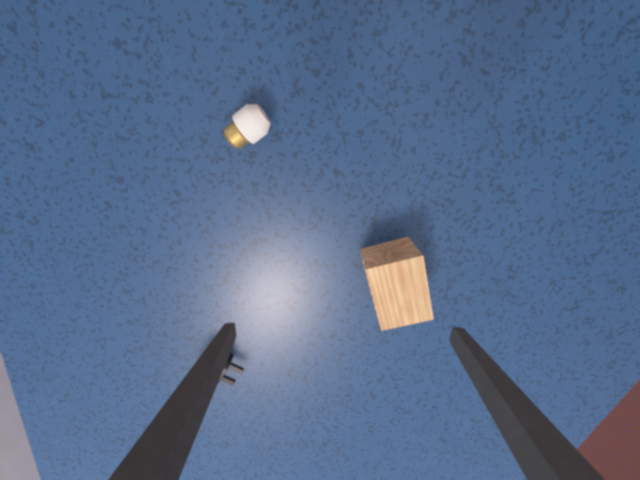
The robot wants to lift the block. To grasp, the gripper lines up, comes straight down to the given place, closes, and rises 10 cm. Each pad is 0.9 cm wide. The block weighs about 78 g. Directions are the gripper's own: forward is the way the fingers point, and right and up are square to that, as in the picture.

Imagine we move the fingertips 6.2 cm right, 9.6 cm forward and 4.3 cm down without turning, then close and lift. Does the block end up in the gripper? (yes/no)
no

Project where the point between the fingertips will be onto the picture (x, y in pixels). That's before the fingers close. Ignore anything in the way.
(406, 295)

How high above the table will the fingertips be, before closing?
4.5 cm

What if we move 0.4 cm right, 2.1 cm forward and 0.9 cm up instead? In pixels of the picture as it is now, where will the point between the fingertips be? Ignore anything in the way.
(349, 290)

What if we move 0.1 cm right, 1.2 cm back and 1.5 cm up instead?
(347, 320)

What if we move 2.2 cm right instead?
(390, 331)

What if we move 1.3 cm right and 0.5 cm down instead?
(369, 340)

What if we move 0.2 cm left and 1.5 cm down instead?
(338, 354)

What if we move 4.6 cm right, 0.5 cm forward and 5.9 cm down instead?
(419, 410)

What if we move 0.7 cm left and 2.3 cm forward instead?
(327, 301)
